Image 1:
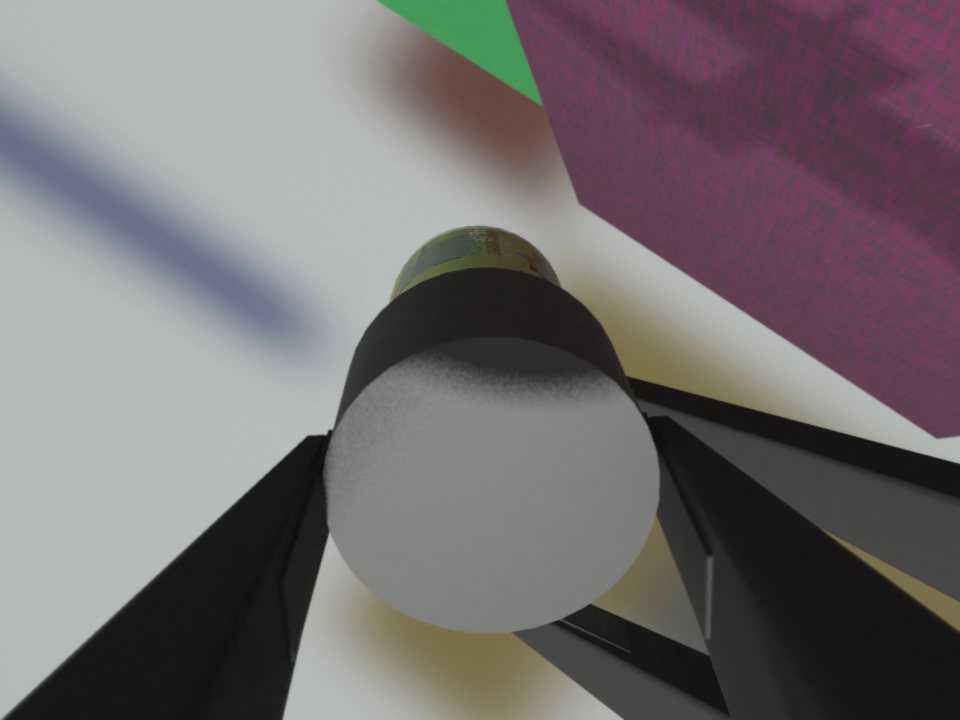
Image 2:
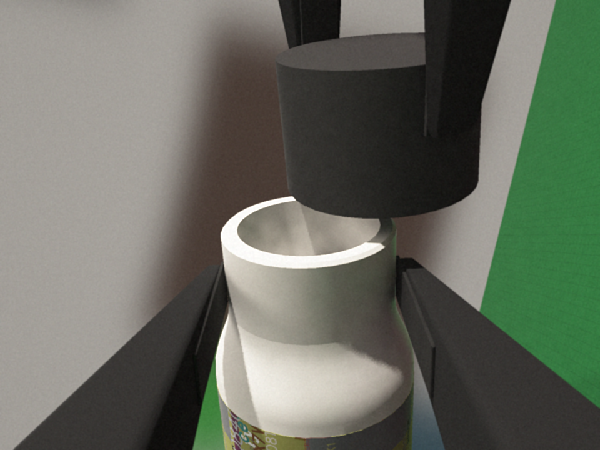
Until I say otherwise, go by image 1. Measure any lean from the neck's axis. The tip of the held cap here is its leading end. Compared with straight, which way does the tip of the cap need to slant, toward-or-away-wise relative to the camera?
Away from the camera

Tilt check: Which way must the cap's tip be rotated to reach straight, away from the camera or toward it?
The tip must be rotated 3° away from the camera.

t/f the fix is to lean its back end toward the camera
true

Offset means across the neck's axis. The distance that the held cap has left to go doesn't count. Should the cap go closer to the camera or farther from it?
Farther

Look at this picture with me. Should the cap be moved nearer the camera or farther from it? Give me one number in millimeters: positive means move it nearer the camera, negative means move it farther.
-20.1 mm
